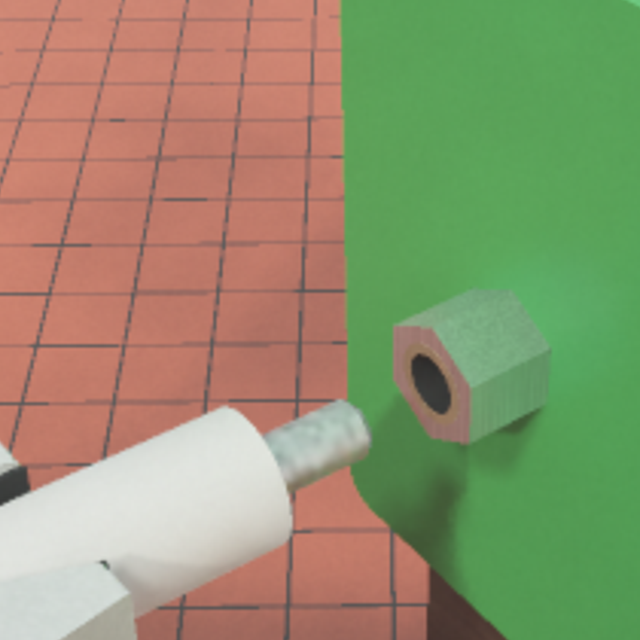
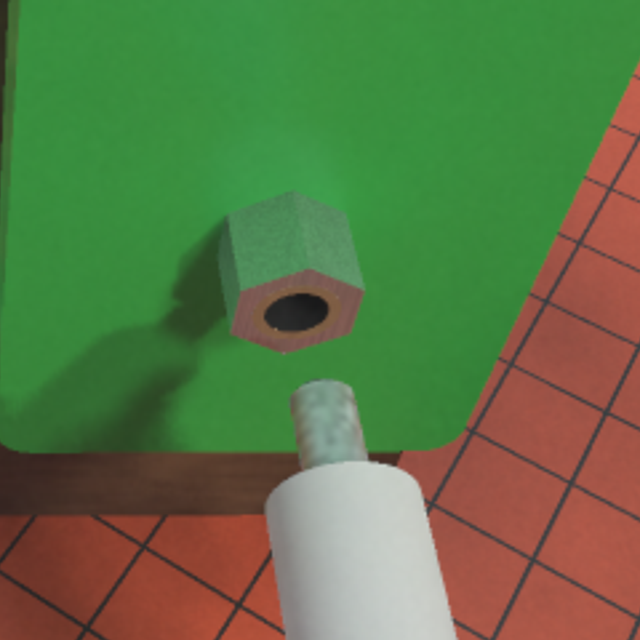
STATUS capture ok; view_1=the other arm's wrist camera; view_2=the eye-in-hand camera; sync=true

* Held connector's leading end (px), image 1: [358, 425]
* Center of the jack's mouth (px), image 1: [431, 384]
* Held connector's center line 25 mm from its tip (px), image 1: [100, 547]
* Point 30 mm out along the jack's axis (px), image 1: [136, 529]
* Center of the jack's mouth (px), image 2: [296, 312]
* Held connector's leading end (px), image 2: [319, 391]
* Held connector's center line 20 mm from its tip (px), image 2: [363, 605]
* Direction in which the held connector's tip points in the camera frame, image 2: [0.00, -0.73, 0.68]
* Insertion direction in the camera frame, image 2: [-0.01, -0.74, 0.67]
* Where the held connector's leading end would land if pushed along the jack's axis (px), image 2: [303, 312]
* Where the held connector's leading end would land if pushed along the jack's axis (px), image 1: [435, 387]
